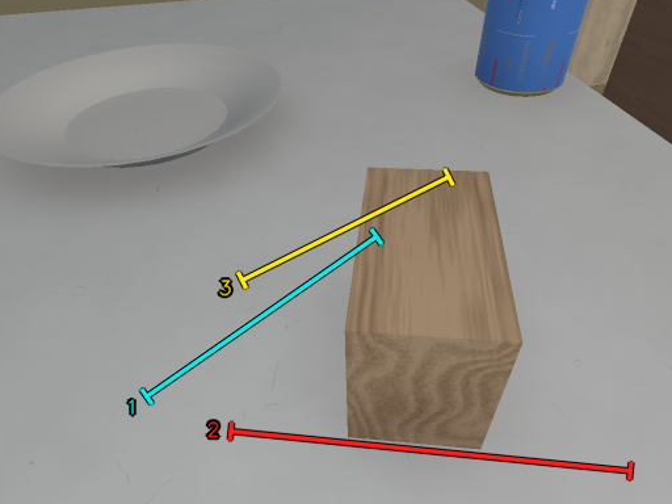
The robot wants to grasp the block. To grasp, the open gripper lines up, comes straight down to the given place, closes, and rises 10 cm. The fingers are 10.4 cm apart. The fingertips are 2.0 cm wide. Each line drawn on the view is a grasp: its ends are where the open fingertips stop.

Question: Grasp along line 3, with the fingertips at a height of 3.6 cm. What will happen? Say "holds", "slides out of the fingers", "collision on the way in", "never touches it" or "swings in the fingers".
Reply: slides out of the fingers
